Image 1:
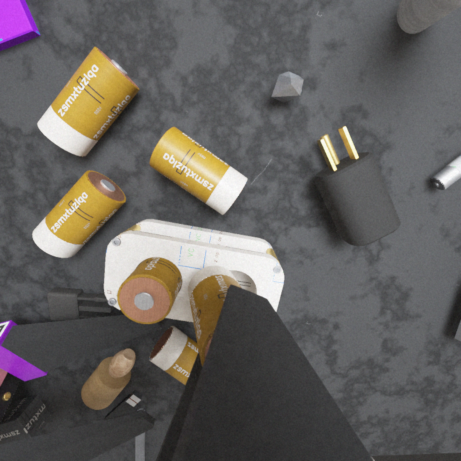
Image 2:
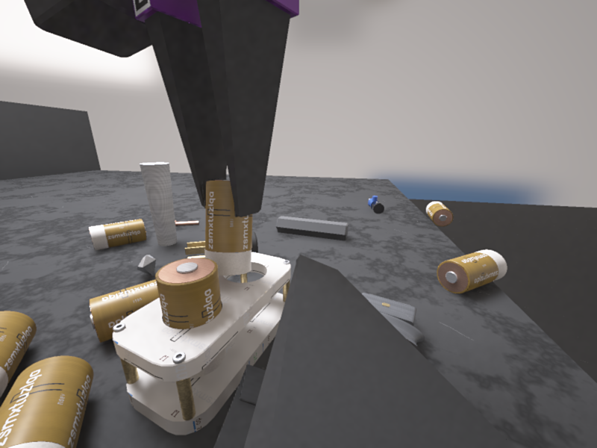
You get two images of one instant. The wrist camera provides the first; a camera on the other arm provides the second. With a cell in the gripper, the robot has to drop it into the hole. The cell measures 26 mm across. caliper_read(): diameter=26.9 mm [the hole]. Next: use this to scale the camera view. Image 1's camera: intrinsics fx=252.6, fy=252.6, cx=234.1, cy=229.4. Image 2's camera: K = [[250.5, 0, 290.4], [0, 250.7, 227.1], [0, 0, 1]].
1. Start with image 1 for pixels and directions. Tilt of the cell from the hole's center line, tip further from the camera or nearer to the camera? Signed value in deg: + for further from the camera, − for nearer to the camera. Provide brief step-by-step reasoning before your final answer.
Tip at (212, 288)
20 mm back along its center line: (220, 307)
If it were straight, that would be at (209, 309)
The difference has a component of 2.1 px nearer to the camera
At about 1.95 px/mm, that's 2.1 / 1.95 = 1.1 mm
Its tail end leans asin(1.1 / 20) = 3° that way, so its tip points further from the camera
Final answer: 3

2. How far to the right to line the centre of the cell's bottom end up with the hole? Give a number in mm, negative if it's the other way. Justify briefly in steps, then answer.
Tip at (212, 288), hole at (233, 292)
Gap along the axis ≈ 5.6 mm
Pushed straight in, it lands at (213, 283)
Its miss has a component of 20.3 px to the left
Scale that way ≈ 1.8 px/mm
Offset = 20.3 / 1.8 = 11.3 mm
Final answer: 11.3

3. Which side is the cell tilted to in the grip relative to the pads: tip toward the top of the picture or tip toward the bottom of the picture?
down

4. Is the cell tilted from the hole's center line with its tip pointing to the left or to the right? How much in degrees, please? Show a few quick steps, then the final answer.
Tip at (212, 288)
20 mm back along its center line: (220, 307)
If it were straight, that would be at (209, 309)
The difference has a component of 11.1 px to the right
At about 2.2 px/mm, that's 11.1 / 2.2 = 5.0 mm
Its tail end leans asin(5.0 / 20) = 14° that way, so its tip points to the left
Final answer: left, 14°

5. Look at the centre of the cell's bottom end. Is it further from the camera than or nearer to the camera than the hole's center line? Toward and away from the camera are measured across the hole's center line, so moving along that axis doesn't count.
nearer
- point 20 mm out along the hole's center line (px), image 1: (232, 312)
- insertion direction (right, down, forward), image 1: [0.00, -0.26, 0.97]
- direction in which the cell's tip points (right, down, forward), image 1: [-0.26, -0.22, 0.94]
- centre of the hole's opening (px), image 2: (245, 271)
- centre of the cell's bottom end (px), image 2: (228, 270)
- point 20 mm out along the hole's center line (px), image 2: (243, 241)
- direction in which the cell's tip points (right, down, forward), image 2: [-0.04, 1.00, 0.07]
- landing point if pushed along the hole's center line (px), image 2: (229, 278)
